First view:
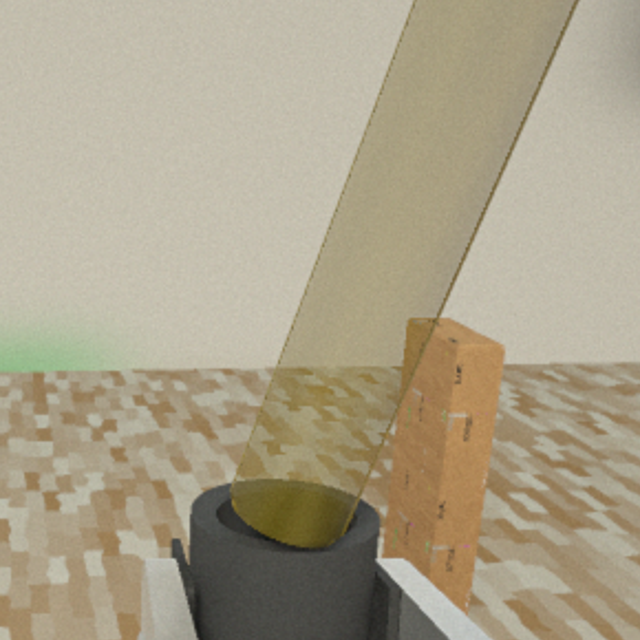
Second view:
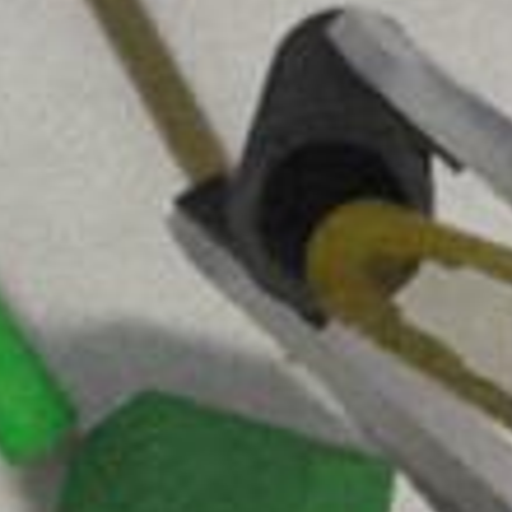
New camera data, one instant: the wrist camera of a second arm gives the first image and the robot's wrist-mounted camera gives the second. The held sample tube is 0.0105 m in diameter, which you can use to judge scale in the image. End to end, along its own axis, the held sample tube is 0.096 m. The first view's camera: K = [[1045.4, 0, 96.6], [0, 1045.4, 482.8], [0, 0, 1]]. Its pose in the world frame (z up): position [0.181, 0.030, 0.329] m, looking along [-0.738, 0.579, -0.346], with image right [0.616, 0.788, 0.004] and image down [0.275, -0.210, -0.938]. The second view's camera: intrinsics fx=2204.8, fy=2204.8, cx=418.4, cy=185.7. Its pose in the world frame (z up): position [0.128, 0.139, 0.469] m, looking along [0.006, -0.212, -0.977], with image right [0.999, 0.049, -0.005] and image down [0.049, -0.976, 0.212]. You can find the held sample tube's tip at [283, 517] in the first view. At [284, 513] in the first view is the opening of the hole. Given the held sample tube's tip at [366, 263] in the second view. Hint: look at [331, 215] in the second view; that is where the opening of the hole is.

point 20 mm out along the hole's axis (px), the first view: [299, 295]
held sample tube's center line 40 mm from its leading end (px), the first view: [480, 36]
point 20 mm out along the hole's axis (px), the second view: [323, 282]
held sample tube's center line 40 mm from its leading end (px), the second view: [508, 333]
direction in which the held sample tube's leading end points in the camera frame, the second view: [-0.25, -0.08, 0.97]
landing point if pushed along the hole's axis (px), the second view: [366, 258]
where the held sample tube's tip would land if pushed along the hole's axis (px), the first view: [282, 533]
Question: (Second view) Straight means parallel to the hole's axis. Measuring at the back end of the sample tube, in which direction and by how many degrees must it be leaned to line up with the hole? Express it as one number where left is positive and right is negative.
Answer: +14°
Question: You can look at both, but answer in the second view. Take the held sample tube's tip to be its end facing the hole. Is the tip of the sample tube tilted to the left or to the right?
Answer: The tip is tilted to the left.
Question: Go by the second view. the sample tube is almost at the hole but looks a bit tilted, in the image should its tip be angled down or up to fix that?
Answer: its tip should be angled up.
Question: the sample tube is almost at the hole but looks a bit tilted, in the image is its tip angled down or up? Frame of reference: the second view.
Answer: its tip is angled down.
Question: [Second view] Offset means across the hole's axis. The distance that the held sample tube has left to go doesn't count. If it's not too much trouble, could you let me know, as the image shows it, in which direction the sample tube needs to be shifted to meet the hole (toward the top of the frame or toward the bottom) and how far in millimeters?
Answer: Toward the top of the frame, 3.6 mm
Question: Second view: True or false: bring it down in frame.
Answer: False
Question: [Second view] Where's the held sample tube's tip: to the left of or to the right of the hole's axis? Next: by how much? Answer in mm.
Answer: right, 2.9 mm
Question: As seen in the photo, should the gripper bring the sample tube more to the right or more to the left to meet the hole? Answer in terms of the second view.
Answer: It should bring it more to the left.
